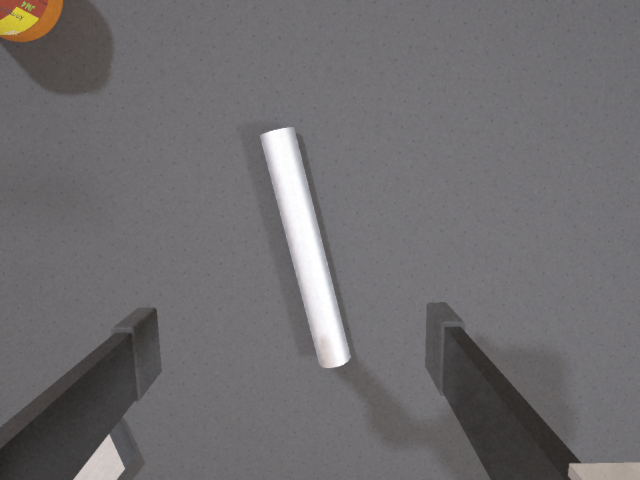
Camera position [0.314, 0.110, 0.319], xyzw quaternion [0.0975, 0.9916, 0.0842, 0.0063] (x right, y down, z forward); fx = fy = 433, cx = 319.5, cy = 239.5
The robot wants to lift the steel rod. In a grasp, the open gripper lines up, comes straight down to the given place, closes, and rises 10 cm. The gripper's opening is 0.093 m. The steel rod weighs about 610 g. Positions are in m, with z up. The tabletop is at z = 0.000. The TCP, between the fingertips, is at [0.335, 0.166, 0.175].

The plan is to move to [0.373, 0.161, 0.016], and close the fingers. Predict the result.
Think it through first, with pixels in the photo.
Open fingertips: [186, 255] and [316, 252]
Their height above the table: 0.016 m
Way in: a finger hits the steel rod at [317, 270].
Answer: A finger hits the steel rod on the way in.
